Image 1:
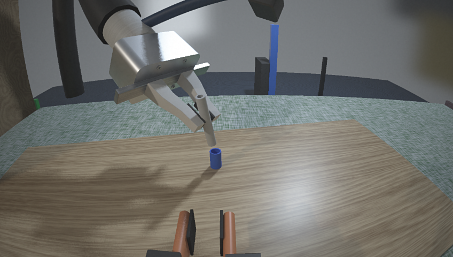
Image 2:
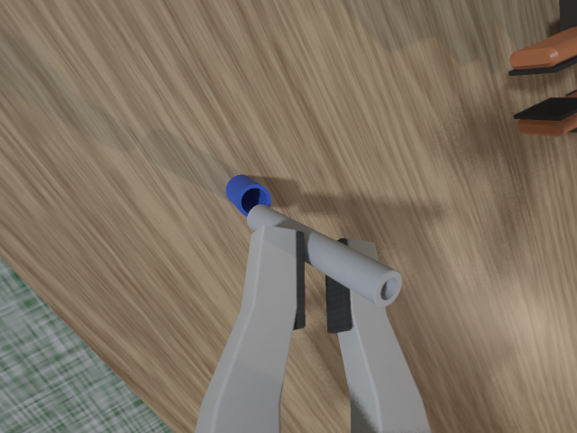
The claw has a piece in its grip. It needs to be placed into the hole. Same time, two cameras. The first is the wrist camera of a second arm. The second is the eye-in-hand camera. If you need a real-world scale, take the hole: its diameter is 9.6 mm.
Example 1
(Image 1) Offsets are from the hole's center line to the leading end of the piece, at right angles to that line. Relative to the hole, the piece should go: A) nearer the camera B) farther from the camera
A

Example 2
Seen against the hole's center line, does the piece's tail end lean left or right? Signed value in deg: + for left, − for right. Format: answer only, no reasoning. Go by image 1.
9

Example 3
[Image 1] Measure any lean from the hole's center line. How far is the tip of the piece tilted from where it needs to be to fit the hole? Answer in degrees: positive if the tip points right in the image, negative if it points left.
+9°

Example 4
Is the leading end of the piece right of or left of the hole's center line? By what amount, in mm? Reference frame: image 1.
Left, 3.0 mm

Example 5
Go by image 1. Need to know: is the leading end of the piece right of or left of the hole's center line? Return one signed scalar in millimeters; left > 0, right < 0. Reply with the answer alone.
3.0

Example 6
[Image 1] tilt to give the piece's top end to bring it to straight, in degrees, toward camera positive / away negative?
-12°

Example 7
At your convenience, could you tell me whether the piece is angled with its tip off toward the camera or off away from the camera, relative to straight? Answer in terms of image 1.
Away
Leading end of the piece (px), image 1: (212, 143)
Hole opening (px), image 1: (215, 151)
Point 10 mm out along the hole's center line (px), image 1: (215, 142)
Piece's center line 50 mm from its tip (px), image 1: (201, 102)
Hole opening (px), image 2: (254, 201)
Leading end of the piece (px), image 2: (259, 217)
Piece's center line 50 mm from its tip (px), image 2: (367, 277)
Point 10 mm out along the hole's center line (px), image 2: (262, 208)
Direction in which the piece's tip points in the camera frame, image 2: [-0.58, -0.28, 0.77]
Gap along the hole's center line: 8.1 mm
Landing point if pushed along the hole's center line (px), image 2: (252, 211)
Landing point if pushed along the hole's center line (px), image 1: (212, 150)

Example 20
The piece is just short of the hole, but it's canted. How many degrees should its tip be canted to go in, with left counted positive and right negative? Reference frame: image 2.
-15°

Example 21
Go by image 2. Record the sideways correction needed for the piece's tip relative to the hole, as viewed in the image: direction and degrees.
Right, 15°

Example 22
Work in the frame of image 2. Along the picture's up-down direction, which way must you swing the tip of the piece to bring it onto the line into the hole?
Downward

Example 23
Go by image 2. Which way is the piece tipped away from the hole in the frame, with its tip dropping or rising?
rising

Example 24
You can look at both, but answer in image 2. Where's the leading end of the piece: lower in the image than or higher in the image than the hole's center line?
Lower

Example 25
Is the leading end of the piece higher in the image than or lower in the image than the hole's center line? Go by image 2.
Lower
